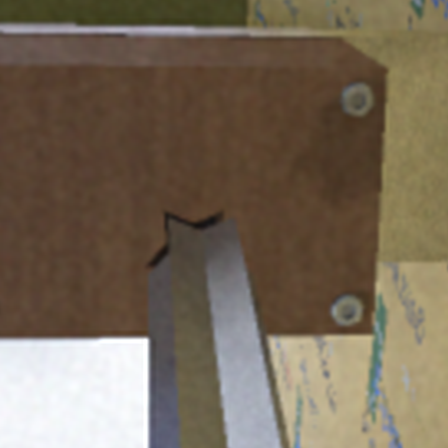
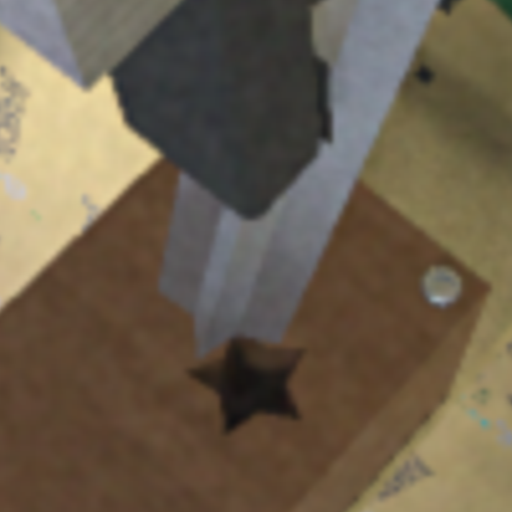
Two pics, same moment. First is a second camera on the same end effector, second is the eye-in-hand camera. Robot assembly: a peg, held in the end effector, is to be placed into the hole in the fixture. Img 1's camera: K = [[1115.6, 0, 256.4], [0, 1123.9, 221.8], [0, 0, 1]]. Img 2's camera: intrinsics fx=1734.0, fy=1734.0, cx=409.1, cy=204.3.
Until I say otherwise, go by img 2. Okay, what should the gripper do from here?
Swing the peg's tail end 5 degrees left and 4 degrees farther from the camera, pivoting on its tip. Shift the peg 4.0 mm right and 3.3 mm closer to the camera. Then push it straight in.

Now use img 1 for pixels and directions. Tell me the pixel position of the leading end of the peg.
(201, 259)

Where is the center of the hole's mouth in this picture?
(193, 250)

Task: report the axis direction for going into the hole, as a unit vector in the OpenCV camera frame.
[-0.10, -0.27, 0.96]

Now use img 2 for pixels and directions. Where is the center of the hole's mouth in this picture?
(251, 378)

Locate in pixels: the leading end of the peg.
(227, 298)

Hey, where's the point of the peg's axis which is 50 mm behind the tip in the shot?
(273, 158)

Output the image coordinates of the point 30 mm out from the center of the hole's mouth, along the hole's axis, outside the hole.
(257, 300)

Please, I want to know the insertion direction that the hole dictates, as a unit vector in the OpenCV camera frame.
[-0.11, 0.42, 0.90]

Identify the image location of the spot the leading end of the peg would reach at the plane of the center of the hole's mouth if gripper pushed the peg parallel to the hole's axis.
(224, 355)

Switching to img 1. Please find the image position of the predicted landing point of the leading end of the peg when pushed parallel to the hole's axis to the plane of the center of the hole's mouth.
(194, 223)

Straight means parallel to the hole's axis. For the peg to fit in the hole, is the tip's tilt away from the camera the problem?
No

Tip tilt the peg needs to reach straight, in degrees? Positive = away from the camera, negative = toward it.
+7°
